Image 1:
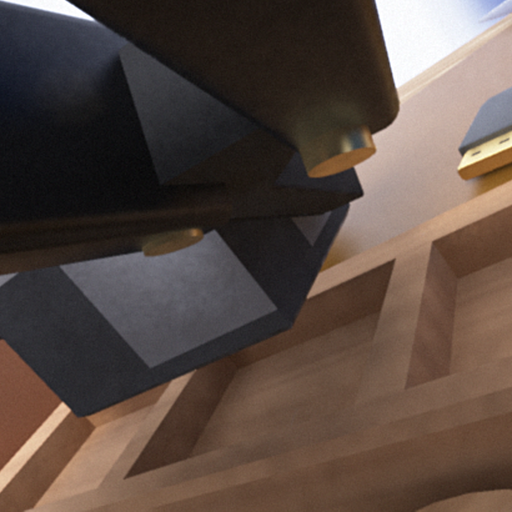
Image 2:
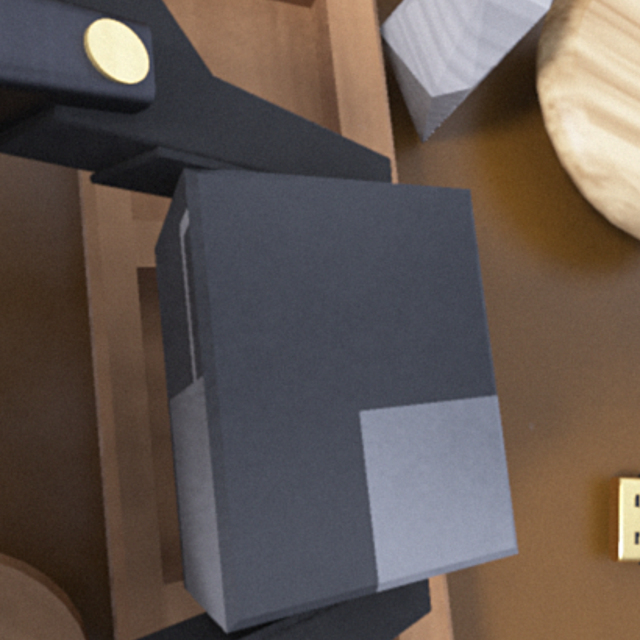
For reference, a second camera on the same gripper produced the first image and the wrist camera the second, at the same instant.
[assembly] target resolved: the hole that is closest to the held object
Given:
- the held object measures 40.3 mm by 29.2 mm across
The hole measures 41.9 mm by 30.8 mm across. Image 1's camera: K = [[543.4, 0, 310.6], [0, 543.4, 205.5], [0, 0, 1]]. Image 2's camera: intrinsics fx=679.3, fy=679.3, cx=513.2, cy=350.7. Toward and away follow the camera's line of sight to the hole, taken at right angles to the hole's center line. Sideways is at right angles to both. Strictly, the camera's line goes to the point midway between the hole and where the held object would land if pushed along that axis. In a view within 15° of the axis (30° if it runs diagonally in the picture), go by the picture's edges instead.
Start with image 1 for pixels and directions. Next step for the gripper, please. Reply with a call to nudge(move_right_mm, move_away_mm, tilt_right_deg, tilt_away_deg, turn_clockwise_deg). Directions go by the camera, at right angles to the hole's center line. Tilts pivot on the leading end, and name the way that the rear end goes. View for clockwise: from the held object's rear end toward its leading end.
nudge(-0.1, -0.3, 0, 0, 0)
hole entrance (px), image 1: (264, 364)
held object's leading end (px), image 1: (222, 312)
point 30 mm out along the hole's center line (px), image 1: (136, 208)
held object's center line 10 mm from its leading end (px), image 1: (180, 260)
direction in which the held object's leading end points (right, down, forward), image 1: [0.58, 0.79, 0.22]
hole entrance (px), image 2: (270, 409)
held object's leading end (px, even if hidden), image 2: (292, 402)
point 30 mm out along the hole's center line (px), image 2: (337, 387)
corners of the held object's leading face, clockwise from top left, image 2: (162, 257), (373, 260), (405, 528), (190, 576)
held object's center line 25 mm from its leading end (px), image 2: (358, 380)
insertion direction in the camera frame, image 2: [-0.54, 0.15, 0.83]
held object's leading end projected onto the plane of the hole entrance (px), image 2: (272, 408)
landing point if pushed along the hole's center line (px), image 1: (264, 363)
